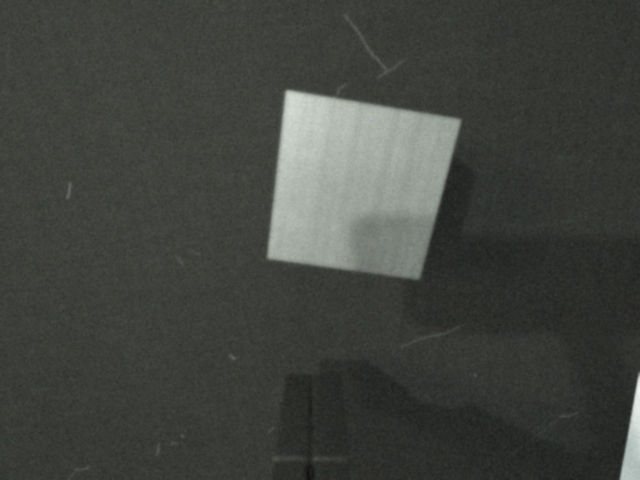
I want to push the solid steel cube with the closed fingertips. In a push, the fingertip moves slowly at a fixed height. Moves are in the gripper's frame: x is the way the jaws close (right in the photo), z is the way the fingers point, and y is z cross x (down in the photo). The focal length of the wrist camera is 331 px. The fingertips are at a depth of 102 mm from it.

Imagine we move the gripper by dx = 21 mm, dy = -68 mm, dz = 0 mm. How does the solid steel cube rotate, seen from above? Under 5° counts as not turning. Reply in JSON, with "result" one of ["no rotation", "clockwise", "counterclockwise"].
{"result": "counterclockwise"}

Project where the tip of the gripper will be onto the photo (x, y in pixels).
[401, 181]

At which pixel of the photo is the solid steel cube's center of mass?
[350, 182]

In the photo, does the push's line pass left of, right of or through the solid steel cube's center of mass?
Right of it

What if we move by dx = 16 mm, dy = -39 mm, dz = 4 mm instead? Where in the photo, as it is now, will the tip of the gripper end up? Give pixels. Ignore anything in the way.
[368, 280]
